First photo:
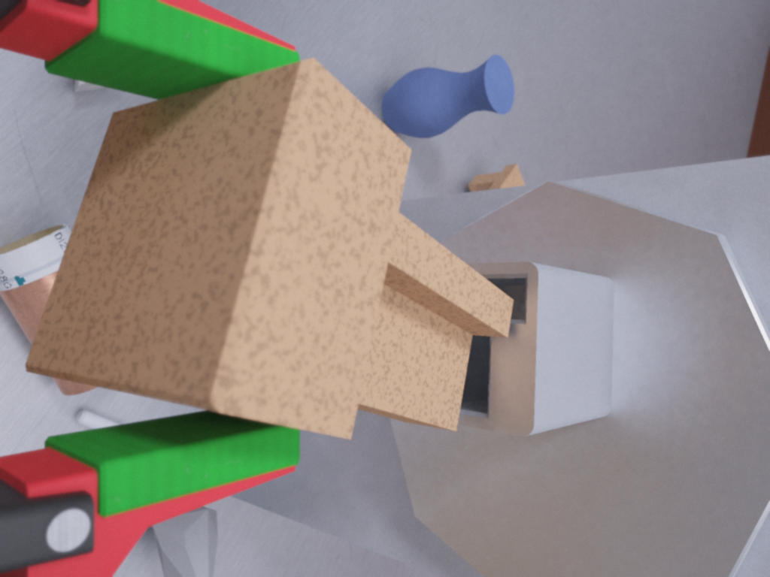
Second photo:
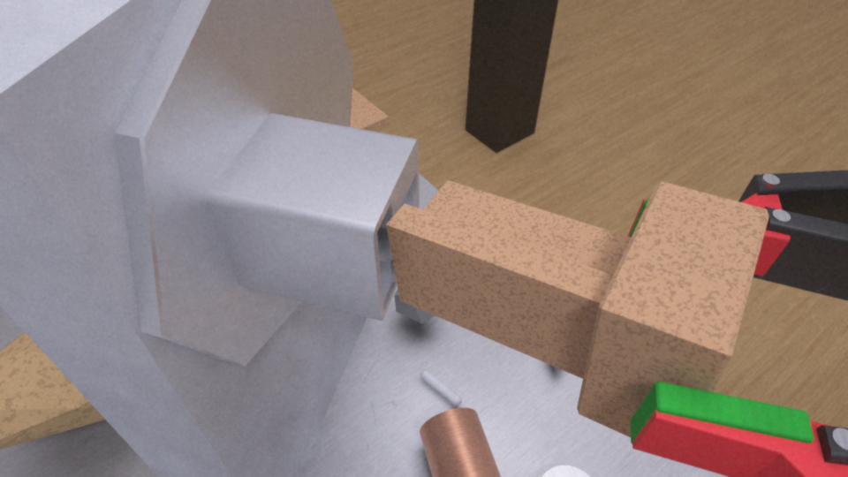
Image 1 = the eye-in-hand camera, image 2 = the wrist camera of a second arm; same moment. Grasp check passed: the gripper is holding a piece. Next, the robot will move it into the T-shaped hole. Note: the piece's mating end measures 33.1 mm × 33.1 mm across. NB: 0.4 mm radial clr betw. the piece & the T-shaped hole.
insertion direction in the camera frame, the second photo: [-0.96, -0.20, 0.18]
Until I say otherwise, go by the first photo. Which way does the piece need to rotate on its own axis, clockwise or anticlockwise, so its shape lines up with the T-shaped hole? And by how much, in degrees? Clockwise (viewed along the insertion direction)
0.0°
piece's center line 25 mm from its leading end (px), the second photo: (496, 255)
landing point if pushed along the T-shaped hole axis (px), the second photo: (404, 225)
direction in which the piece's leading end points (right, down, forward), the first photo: [0.55, 0.31, 0.77]
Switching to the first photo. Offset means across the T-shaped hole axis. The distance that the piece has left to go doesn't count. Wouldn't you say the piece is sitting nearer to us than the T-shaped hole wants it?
No
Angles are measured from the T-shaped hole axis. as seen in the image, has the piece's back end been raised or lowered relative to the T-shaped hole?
it's been raised.
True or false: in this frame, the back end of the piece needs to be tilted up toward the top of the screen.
False
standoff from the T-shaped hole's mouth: 6 mm
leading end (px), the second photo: (422, 229)
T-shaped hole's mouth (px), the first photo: (462, 343)
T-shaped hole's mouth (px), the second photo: (399, 231)
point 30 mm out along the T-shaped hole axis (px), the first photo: (386, 345)
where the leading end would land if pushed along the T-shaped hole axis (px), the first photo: (455, 360)
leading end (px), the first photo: (442, 360)
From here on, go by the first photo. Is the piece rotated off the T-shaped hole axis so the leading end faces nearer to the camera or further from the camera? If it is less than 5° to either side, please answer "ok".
further
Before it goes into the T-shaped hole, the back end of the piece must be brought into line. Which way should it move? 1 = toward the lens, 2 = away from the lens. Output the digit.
2
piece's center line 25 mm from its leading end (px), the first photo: (388, 335)
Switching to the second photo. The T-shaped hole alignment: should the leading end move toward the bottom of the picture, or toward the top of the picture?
down
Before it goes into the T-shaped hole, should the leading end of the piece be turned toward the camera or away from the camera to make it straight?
toward
